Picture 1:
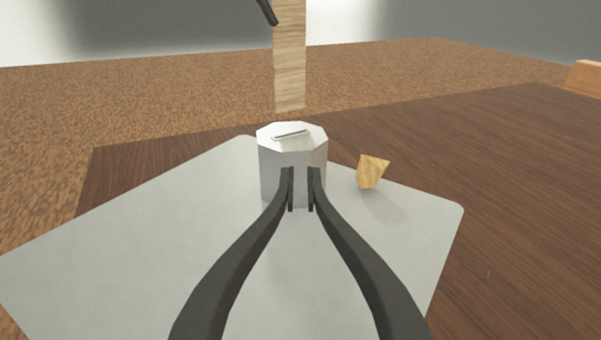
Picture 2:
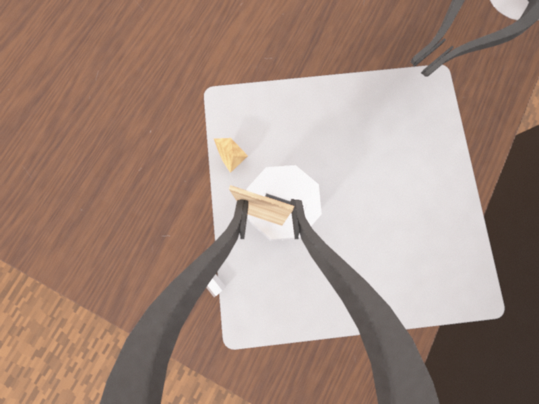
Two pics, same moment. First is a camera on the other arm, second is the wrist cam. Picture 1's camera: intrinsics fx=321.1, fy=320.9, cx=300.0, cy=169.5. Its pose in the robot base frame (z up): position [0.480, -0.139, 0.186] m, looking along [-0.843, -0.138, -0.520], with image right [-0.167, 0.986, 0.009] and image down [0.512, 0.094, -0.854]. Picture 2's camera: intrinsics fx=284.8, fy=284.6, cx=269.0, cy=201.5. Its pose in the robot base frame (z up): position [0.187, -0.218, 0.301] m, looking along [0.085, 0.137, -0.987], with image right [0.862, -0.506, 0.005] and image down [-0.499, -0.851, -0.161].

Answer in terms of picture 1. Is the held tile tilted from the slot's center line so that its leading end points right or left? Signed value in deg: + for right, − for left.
0
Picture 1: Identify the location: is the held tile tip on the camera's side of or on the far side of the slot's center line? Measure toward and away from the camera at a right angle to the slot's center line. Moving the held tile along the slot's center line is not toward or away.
far side
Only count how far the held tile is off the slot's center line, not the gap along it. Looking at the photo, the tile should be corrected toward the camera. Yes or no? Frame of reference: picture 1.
Yes
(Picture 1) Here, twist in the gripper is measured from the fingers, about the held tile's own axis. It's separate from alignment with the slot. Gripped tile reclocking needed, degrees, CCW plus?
+19°
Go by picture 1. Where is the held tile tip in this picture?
(290, 110)
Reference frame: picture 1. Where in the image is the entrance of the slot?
(290, 133)
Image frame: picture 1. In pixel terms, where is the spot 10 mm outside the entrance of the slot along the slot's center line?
(290, 123)
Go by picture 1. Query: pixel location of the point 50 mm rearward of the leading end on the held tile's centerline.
(289, 55)
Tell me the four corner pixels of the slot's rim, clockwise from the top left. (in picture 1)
(273, 136), (305, 128), (307, 130), (275, 138)
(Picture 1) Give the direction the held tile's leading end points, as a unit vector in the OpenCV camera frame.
[-0.01, 0.85, 0.52]
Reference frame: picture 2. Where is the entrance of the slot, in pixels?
(284, 201)
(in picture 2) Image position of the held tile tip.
(263, 218)
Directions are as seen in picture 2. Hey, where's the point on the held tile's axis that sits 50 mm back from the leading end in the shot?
(262, 210)
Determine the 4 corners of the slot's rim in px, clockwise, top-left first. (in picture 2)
(266, 193), (304, 205), (302, 210), (264, 197)
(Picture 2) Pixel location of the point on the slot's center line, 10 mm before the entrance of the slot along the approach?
(285, 199)
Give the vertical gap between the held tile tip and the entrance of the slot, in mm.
13 mm
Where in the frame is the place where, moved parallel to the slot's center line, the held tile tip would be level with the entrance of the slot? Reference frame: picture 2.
(264, 220)
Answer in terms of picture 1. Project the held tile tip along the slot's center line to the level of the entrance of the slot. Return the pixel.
(290, 123)
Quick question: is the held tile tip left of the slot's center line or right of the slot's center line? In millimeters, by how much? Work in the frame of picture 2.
left, 17 mm
